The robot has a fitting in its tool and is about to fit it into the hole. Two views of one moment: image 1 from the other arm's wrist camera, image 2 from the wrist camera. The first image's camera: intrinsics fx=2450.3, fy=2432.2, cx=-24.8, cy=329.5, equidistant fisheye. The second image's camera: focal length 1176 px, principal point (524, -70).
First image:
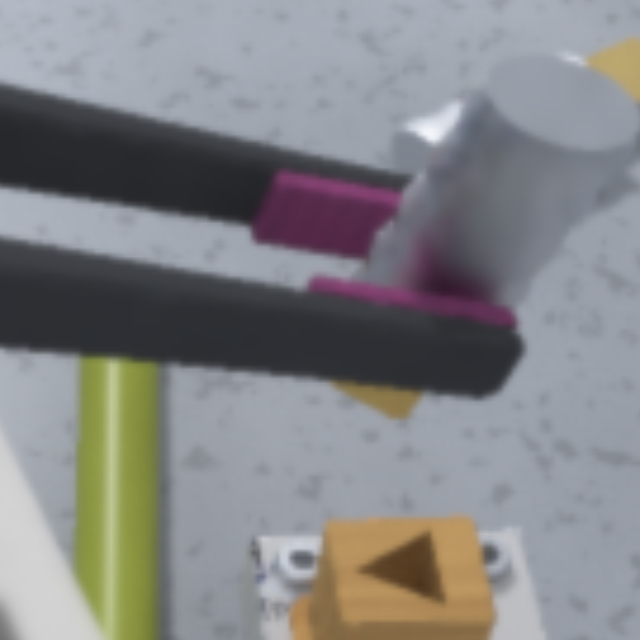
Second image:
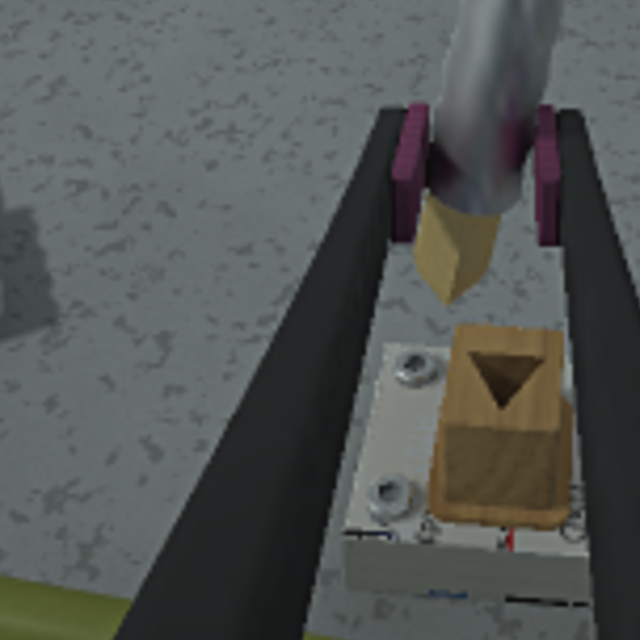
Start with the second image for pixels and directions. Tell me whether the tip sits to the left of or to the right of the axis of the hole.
left

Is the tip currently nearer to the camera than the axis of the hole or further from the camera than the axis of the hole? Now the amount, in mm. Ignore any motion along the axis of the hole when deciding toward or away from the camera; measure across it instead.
nearer, 6.1 mm

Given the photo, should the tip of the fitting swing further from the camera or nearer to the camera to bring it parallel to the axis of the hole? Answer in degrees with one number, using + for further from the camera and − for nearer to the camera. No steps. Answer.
12

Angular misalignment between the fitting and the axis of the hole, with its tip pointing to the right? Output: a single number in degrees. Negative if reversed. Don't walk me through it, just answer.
-11

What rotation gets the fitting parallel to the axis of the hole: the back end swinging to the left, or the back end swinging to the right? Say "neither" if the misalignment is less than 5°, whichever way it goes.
left
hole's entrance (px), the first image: (410, 568)
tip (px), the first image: (367, 388)
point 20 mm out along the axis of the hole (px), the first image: (440, 444)
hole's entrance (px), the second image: (505, 372)
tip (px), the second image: (447, 287)
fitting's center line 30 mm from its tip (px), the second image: (498, 61)
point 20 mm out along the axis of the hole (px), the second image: (507, 261)
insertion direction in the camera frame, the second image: [-0.03, 0.89, 0.46]
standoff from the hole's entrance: 21.6 mm
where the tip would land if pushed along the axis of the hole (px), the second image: (448, 410)
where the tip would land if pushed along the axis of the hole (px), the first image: (340, 523)

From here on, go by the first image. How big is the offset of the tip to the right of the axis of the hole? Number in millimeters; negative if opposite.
-8.6

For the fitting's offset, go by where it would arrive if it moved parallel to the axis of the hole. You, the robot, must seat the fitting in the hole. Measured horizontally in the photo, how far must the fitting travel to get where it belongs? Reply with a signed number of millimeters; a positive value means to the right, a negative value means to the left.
+8.6 mm
